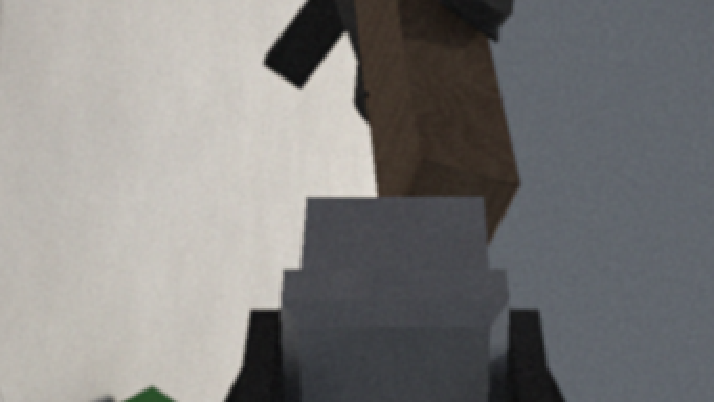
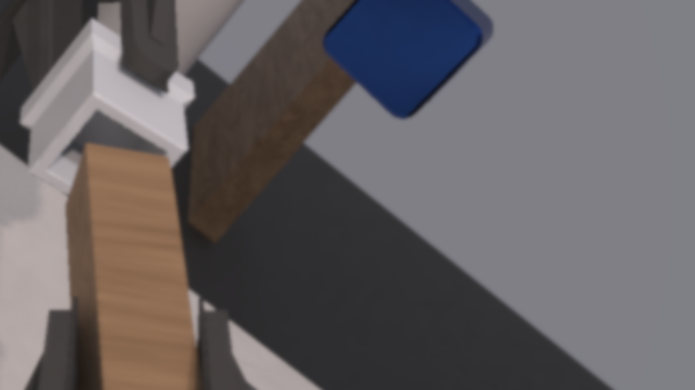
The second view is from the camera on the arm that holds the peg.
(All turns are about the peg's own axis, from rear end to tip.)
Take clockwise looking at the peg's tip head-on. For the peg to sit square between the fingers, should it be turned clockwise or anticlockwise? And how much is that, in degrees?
clockwise, 15.7°
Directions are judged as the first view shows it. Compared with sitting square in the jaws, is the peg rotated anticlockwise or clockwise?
anticlockwise
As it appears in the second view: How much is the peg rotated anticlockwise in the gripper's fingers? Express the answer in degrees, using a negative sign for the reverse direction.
-15.7
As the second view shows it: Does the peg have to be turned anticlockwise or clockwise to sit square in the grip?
anticlockwise
